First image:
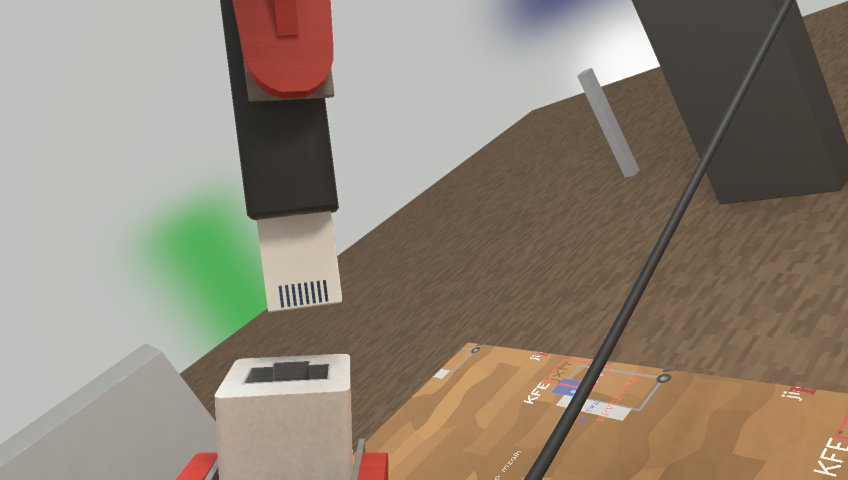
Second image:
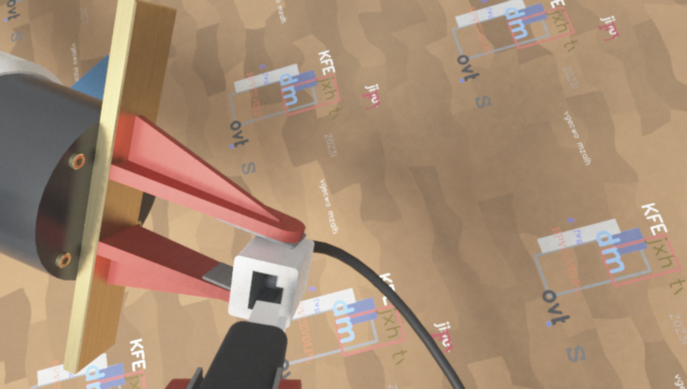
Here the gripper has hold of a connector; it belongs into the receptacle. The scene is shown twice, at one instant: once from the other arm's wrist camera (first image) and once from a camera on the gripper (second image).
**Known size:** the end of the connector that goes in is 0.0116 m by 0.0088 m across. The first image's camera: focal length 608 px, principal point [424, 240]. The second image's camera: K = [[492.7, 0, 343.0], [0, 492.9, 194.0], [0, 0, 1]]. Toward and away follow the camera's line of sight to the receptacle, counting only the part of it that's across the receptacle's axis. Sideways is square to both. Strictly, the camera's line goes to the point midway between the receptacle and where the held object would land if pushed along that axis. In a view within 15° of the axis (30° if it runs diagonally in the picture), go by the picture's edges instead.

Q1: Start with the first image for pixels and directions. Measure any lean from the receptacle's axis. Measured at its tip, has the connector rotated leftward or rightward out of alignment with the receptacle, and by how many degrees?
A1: Rightward, 5.0°
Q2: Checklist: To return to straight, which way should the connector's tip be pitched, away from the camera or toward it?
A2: The tip should be pitched 7.3° away from the camera.
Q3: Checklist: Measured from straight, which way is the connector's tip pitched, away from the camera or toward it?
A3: The tip is pitched 7.3° toward the camera.
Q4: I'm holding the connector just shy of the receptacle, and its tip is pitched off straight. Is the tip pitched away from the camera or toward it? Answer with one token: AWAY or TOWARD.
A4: TOWARD
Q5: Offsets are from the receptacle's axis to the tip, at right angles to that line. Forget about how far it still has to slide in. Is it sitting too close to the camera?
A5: No
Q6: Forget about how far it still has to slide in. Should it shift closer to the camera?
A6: Yes
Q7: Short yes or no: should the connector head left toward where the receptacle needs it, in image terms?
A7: Yes
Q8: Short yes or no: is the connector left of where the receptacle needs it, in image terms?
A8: No
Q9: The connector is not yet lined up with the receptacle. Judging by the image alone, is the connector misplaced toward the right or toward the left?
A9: Toward the right
